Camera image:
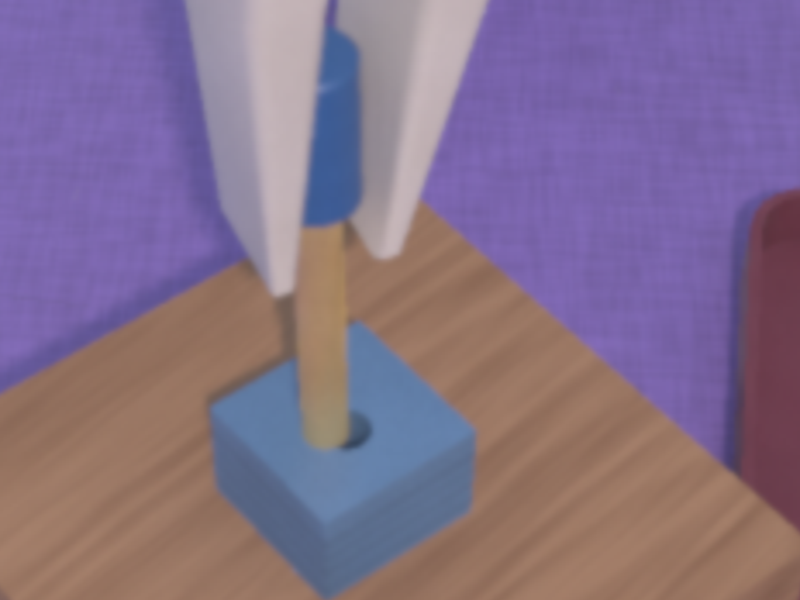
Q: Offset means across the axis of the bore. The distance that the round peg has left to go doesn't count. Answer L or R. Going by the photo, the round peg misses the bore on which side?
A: L

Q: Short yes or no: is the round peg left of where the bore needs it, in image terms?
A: Yes
